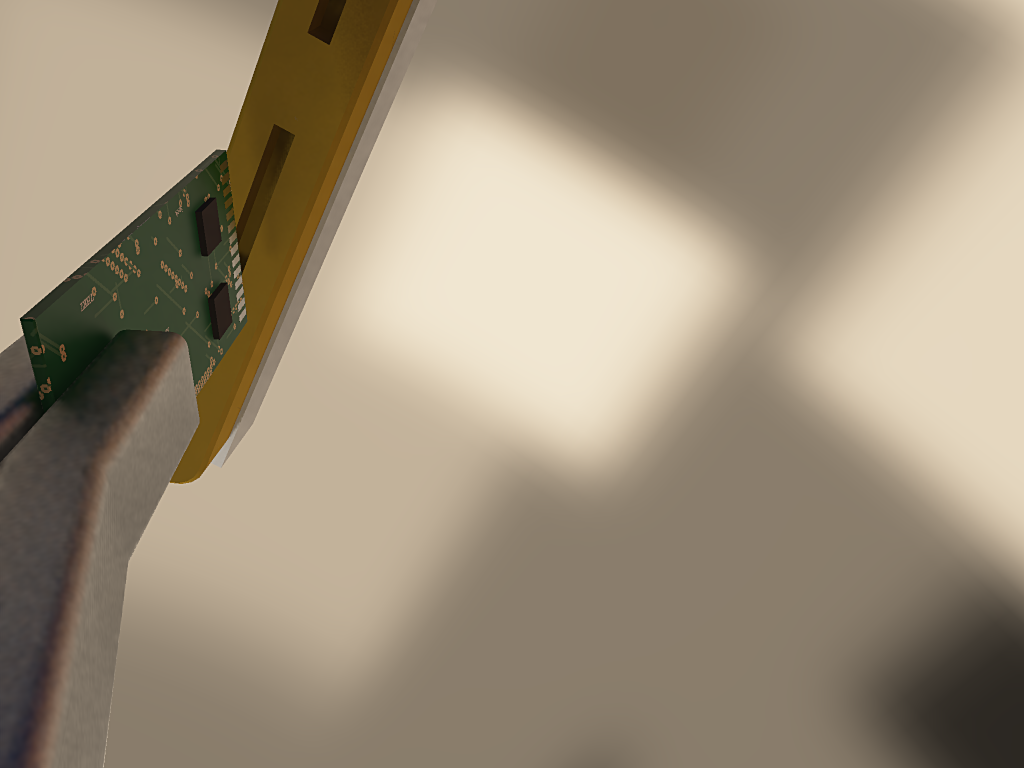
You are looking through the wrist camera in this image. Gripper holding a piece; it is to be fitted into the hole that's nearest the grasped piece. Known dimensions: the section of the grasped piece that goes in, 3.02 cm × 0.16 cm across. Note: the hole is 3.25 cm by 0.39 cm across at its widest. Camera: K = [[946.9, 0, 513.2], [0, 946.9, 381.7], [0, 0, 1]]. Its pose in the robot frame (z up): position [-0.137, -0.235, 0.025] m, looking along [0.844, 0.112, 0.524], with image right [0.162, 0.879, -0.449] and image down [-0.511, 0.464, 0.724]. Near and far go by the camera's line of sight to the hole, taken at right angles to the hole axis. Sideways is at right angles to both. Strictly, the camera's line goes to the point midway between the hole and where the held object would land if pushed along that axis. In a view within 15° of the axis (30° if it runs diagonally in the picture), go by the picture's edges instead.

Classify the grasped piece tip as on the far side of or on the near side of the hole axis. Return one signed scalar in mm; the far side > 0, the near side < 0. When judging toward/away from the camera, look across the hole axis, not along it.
-0.5
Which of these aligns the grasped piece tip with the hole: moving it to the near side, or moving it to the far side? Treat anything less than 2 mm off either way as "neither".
neither
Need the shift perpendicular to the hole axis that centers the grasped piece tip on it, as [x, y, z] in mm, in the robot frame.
[0.0, -1.4, 0.0]
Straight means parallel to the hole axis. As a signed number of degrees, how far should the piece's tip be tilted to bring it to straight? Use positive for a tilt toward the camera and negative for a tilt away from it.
+6°
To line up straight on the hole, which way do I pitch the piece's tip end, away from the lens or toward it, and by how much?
Toward the lens, 6°
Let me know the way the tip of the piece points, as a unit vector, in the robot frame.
[0.99, -0.09, 0.08]
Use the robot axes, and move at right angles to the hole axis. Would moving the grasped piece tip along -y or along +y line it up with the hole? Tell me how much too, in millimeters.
-y, 1.4 mm
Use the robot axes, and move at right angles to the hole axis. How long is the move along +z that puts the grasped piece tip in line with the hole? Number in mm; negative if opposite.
0.0
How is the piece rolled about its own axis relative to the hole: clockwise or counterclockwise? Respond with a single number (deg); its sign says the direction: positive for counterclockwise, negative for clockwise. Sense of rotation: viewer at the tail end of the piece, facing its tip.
+26
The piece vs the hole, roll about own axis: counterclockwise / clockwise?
counterclockwise
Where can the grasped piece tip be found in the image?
(233, 239)
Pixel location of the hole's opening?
(255, 208)
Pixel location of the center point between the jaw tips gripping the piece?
(115, 379)
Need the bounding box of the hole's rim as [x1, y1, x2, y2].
[218, 123, 295, 284]
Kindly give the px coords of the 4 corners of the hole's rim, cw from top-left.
(274, 123), (295, 135), (238, 284), (218, 274)
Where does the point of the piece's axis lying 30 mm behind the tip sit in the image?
(166, 316)
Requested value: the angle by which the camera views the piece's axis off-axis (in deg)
28°
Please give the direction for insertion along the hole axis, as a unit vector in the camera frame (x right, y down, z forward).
[0.16, -0.51, 0.84]
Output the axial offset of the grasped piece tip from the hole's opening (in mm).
12.6 mm
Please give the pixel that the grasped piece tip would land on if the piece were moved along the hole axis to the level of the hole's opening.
(262, 211)
